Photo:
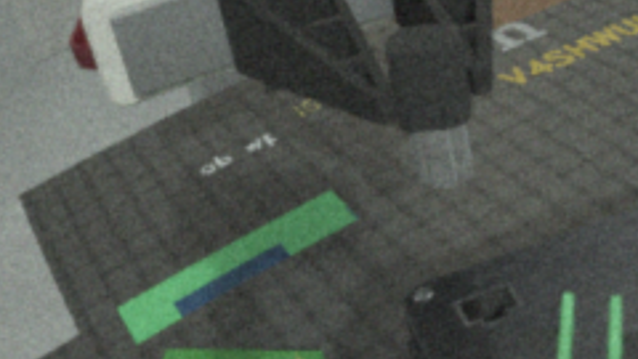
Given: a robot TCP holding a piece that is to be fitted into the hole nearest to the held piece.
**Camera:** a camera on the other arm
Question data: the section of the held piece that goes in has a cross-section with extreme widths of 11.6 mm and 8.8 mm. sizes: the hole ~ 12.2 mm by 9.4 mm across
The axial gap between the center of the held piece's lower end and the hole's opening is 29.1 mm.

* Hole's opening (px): (487, 303)
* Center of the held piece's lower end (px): (446, 173)
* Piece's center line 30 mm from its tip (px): (425, 53)
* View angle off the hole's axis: 47 deg
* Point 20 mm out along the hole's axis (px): (475, 237)
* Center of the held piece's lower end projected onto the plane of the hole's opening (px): (465, 272)
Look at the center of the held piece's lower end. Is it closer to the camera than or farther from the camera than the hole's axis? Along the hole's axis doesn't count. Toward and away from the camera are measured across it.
Farther
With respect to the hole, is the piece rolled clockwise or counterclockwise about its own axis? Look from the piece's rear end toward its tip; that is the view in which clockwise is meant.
Clockwise
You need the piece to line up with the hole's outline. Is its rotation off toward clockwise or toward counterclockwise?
It's off toward clockwise.
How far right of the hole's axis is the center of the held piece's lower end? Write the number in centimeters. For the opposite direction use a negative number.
-0.4
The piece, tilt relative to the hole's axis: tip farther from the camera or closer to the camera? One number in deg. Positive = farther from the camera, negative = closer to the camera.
-1
